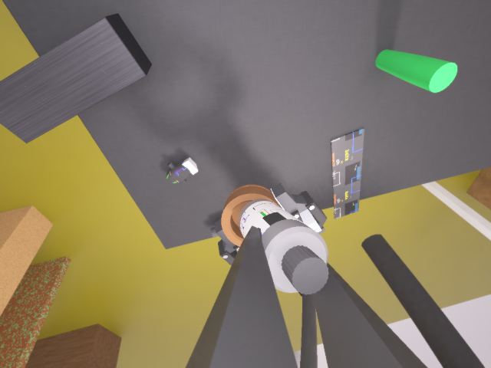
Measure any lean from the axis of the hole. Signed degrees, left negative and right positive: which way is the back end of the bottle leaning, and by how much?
+13°
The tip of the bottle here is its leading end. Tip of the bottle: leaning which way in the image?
Left
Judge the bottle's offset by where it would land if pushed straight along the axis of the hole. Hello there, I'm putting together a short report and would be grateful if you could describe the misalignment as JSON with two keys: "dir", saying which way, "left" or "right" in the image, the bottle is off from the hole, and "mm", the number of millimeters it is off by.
{"dir": "right", "mm": 5.7}
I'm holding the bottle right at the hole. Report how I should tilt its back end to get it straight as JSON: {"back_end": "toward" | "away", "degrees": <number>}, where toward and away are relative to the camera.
{"back_end": "away", "degrees": 9}
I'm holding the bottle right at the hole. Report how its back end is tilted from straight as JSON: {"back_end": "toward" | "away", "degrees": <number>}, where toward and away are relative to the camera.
{"back_end": "toward", "degrees": 9}
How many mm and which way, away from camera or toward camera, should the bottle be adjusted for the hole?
4.3 mm away from the camera.
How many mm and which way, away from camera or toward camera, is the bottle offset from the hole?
4.3 mm toward the camera.
